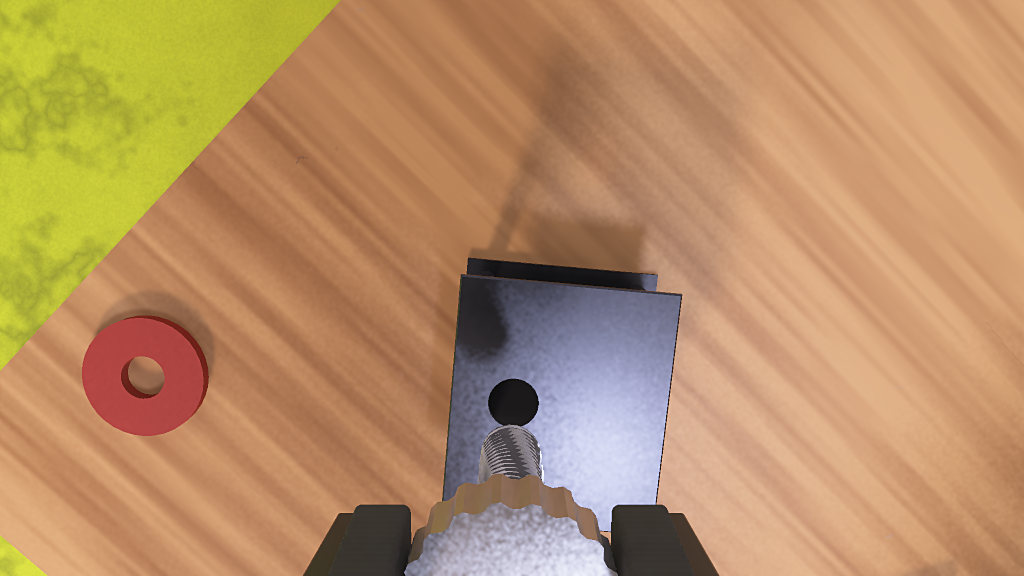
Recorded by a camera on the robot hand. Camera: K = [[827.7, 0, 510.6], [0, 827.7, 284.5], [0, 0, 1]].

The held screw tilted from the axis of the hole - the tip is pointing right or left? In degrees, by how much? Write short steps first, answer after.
Tip at (510, 452)
30 mm back along its center line: (510, 518)
If it were straight, that would be at (510, 518)
The difference has a component of 0.0 px left
At about 6.23 px/mm, that's 0.0 / 6.23 = 0.0 mm
Its rear end leans asin(0.0 / 30) = 0° that way
So: 0 degrees
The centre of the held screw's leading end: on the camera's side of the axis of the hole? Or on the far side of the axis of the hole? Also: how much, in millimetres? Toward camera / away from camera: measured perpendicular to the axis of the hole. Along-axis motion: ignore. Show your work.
Tip at (510, 452), hole at (513, 403)
Gap along the axis ≈ 36.9 mm
Pushed straight in, it lands at (510, 398)
Its miss has a component of 4.4 px towards the camera
Scale that way ≈ 4.02 px/mm
Offset = 4.4 / 4.02 = 1.1 mm
So: Camera's side, 1.1 mm
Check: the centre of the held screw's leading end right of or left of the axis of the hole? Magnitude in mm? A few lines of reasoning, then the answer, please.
Tip at (510, 452), hole at (513, 403)
Gap along the axis ≈ 36.9 mm
Pushed straight in, it lands at (510, 398)
Its miss has a component of 2.5 px left
Scale that way ≈ 4.16 px/mm
Offset = 2.5 / 4.16 = 0.6 mm
So: Left, 0.6 mm
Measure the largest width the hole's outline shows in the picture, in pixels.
51 px
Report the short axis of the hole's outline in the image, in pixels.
49 px
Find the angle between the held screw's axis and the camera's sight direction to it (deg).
20 degrees
